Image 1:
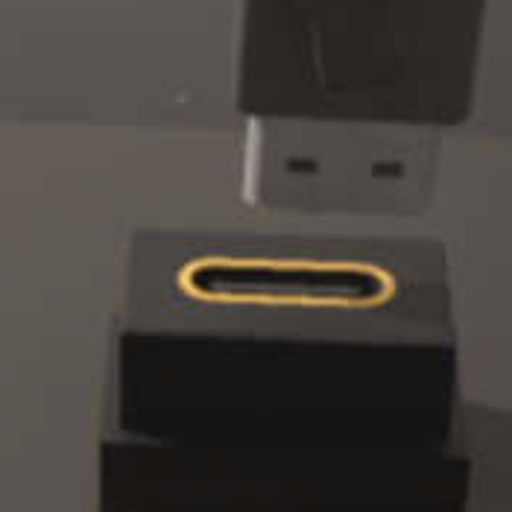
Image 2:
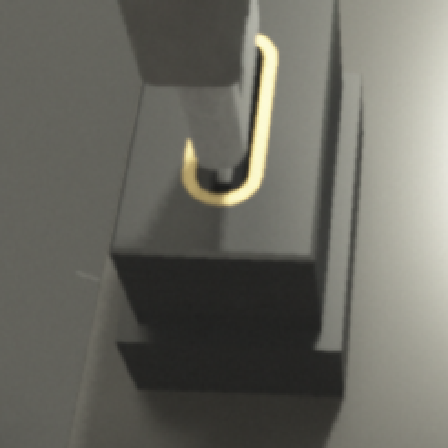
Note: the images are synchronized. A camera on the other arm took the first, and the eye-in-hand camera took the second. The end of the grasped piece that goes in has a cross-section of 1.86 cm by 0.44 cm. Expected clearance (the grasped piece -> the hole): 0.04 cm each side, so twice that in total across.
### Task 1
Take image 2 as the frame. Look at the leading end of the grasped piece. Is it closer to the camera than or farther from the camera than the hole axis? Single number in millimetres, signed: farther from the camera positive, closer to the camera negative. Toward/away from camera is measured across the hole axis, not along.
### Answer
-5.0

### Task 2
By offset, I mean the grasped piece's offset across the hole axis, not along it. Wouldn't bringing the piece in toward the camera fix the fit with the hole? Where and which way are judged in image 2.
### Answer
No

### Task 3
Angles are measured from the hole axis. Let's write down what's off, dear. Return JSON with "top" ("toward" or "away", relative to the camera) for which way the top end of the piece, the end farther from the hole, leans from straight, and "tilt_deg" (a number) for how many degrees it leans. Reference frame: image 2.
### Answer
{"top": "toward", "tilt_deg": 2}
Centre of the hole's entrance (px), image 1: (286, 282)
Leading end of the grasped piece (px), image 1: (338, 202)
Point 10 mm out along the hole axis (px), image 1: (290, 198)
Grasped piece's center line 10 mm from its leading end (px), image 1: (347, 114)
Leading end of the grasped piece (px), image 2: (227, 84)
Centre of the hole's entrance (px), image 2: (231, 114)
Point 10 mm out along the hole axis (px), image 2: (215, 30)
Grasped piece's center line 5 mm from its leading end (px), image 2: (218, 39)
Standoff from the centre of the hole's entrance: 8.8 mm
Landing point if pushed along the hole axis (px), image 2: (240, 154)
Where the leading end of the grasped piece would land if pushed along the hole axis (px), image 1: (334, 276)

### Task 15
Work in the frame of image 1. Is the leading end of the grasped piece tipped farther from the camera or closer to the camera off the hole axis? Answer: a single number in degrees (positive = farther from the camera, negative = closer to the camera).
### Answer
0

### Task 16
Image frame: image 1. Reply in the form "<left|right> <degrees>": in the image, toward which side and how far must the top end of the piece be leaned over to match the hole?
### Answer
left 2

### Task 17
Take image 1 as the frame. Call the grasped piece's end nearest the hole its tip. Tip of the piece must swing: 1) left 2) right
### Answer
2
